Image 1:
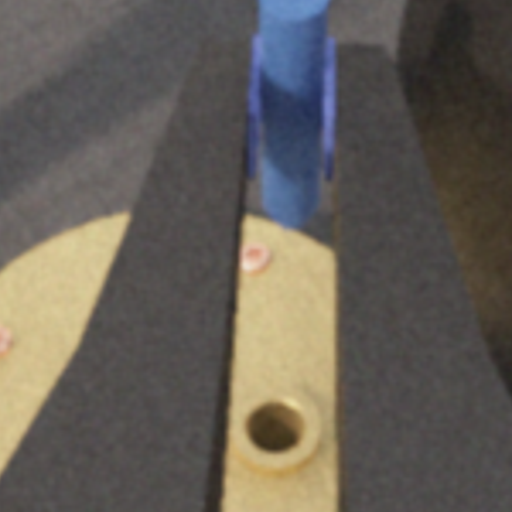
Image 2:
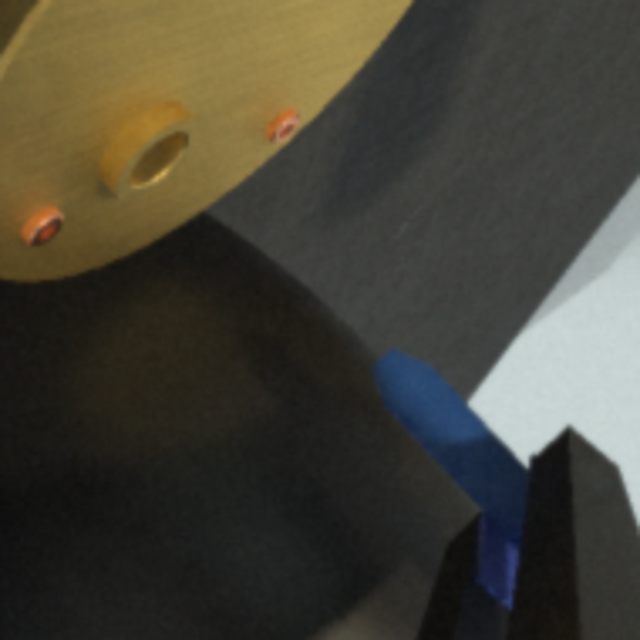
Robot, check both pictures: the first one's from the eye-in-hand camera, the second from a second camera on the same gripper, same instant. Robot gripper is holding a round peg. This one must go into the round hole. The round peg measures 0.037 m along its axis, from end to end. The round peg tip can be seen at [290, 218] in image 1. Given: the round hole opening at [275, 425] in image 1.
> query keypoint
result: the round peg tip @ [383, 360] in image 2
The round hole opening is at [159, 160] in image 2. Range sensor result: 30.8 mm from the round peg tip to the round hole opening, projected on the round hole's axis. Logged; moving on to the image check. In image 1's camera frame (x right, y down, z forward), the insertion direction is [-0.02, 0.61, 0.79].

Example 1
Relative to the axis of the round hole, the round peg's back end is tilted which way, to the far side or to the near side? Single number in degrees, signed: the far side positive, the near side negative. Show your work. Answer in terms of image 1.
Leading end at [290, 218]
30 mm back along its center line: [293, 45]
If it were straight, that would be at [293, 46]
The difference has a component of 0.2 px to the far side
At about 7.3 px/mm, that's 0.2 / 7.3 = 0.0 mm
Its back end leans asin(0.0 / 30) = 0° that way
So: 0

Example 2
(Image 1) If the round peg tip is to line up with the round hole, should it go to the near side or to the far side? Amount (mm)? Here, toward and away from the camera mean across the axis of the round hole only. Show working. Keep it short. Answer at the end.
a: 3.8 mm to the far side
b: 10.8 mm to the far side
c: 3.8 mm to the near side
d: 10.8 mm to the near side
Image 1: leading end at [290, 218], round hole at [275, 425]
Image 2: leading end at [383, 360], round hole at [159, 160]
Let g be the gap along the axis, d the offset away from image 1's camera, and s the offset to the right in image 1
s ≈ 1.6 mm
In image 1 it looks 24.0 mm out along the axis: 0.47 g + 0.88 d - 0.01 s = 24.0
In image 2 it looks 32.5 mm out along the axis: 0.92 g + 0.36 d + 0.15 s = 32.5
Solving: g = 30.8 mm, d = 10.8 mm
So: d
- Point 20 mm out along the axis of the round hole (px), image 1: [276, 346]
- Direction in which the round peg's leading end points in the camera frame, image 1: [-0.02, 0.61, 0.79]
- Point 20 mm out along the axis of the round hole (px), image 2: [280, 288]
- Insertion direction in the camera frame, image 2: [-0.68, -0.73, 0.00]
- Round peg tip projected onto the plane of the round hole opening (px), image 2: [201, 169]
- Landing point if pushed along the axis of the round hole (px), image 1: [288, 352]

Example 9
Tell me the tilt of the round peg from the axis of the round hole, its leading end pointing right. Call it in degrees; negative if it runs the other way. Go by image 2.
0

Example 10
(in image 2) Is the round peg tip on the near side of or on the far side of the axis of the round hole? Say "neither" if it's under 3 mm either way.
Far side

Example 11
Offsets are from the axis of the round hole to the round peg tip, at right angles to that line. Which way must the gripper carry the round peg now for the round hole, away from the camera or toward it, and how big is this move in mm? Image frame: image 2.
Toward the camera, 10.7 mm.
